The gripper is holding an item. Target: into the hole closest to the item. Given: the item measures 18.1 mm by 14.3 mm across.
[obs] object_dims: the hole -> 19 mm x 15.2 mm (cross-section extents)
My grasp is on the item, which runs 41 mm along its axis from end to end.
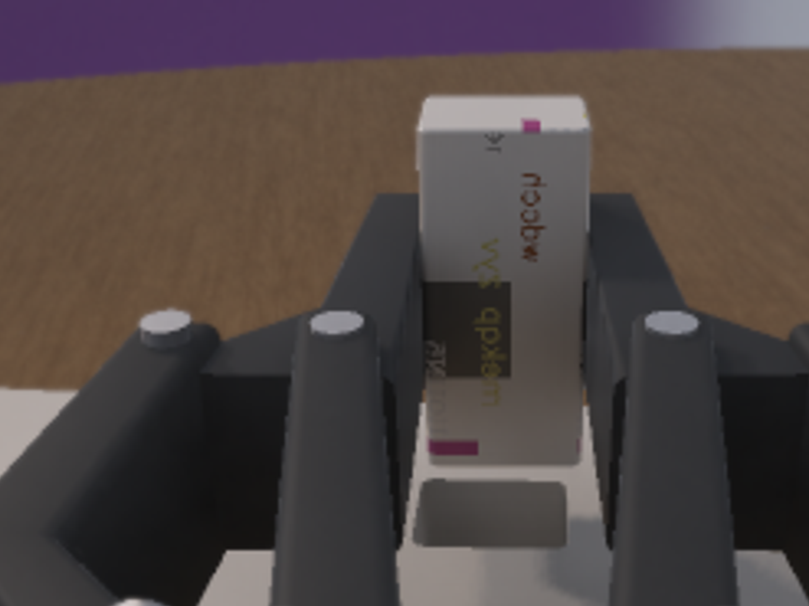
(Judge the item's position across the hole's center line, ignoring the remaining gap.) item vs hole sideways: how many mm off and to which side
1.6 mm, right
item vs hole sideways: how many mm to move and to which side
1.6 mm, left
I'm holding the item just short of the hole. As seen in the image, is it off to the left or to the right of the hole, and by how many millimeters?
To the right, 1.6 mm
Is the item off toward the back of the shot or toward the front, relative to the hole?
Toward the back
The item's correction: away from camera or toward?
Toward the camera.
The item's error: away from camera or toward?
Away from the camera.
